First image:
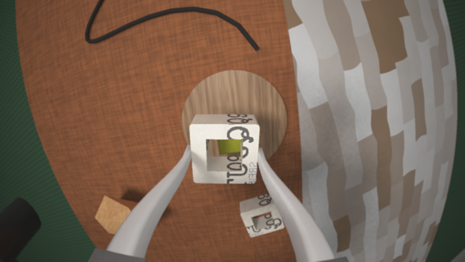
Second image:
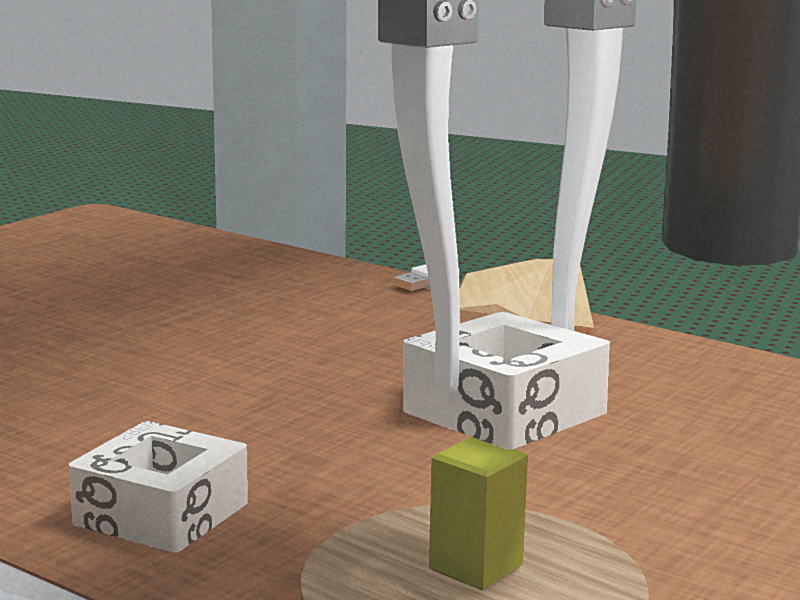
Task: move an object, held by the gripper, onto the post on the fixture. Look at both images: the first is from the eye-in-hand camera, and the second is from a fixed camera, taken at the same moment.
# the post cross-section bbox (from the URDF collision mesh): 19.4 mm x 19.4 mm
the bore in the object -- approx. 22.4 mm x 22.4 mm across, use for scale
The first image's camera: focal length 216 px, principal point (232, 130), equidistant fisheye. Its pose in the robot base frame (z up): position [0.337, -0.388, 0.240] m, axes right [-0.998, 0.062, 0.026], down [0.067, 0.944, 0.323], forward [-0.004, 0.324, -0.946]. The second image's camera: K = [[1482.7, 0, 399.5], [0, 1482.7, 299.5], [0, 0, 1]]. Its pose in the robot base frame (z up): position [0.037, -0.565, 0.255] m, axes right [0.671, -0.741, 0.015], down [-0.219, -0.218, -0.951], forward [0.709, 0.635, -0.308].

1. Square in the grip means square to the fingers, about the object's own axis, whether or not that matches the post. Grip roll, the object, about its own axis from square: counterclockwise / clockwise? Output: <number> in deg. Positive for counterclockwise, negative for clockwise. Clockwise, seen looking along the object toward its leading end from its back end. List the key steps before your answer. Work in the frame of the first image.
Across its leading end, its midline runs from (196, 142) to (254, 142)
Square in the fingers, that would run from (195, 141) to (254, 143)
So it's rolled about 2° counterclockwise
So: 2
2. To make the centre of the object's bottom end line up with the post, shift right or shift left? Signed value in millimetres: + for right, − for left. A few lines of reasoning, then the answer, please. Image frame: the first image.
Leading end at (225, 142), post at (230, 142)
Gap along the axis ≈ 12.5 mm
Pushed straight on, it lands at (225, 136)
Its miss has a component of 5.4 px left
Scale that way ≈ 1.31 px/mm
Offset = 5.4 / 1.31 = 4.1 mm
So: 4.1
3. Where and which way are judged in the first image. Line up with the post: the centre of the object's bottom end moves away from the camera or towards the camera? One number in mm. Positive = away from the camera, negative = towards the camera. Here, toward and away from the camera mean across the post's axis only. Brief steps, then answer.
The first image: leading end at (225, 142), post at (230, 142)
The second image: leading end at (505, 412), post at (480, 452)
Let g be the gap along the axis, d the offset away from the first image's camera, and s the offset to the right in the first image
s ≈ -4.1 mm
In the first image it looks -0.2 mm out along the axis: 0.37 g + 0.93 d + 0.03 s = -0.2
In the second image it looks 11.4 mm out along the axis: 0.92 g + 0.27 d - 0.3 s = 11.4
Solving: g = 12.5 mm, d = -5.1 mm
So: 5.1
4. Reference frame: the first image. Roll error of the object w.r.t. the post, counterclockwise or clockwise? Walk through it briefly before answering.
Across its leading end, its midline runs from (196, 142) to (254, 142)
Matched to the post, that would run from (196, 145) to (254, 139)
So it's rolled about 7° clockwise
So: clockwise
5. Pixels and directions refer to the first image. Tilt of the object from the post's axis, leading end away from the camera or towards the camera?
towards
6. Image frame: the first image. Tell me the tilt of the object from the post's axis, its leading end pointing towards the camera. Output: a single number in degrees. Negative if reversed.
2
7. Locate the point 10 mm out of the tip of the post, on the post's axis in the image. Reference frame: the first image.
(230, 147)
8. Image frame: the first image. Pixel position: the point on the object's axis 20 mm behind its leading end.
(224, 155)
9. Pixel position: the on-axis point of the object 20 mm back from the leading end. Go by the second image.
(506, 343)
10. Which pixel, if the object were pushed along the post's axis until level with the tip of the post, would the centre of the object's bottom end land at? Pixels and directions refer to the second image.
(503, 453)
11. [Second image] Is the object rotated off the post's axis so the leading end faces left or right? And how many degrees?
right, 1 degree
